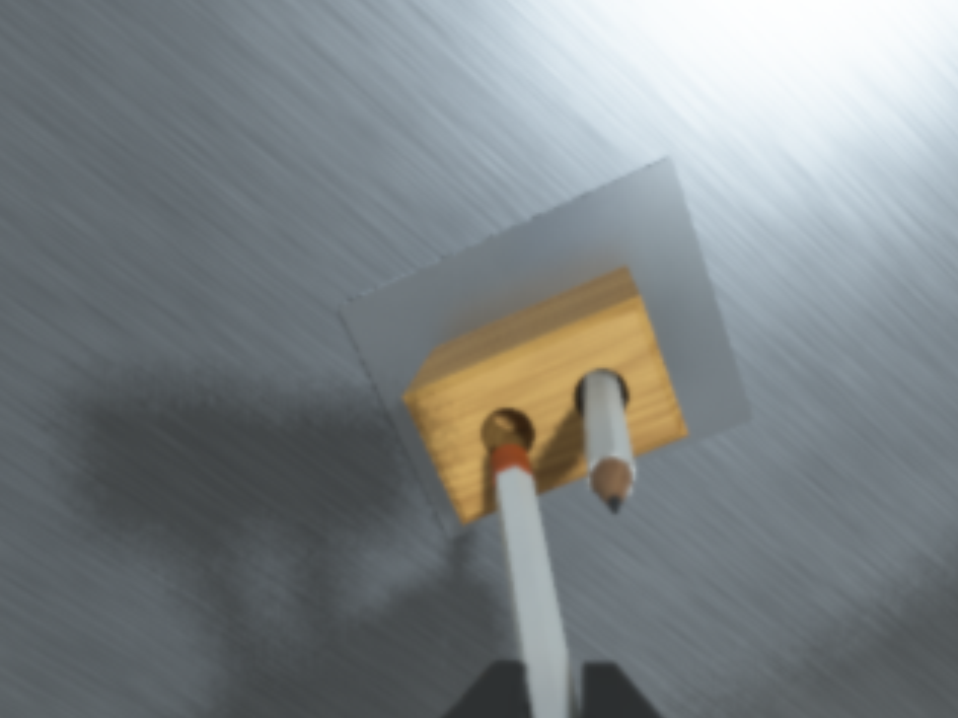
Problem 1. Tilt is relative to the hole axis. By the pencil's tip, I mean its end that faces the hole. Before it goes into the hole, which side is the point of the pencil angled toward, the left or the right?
It's angled toward the left.
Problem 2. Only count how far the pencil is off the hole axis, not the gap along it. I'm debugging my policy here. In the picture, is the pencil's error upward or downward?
Downward
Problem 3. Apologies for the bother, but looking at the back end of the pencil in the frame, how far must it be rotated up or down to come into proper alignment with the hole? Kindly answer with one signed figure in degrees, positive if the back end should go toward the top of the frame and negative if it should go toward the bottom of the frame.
+13°
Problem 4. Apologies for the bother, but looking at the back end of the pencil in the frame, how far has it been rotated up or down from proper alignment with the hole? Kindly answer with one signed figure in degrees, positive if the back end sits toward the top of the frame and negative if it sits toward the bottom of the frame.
-13°
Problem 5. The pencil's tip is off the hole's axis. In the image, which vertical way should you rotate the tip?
Down
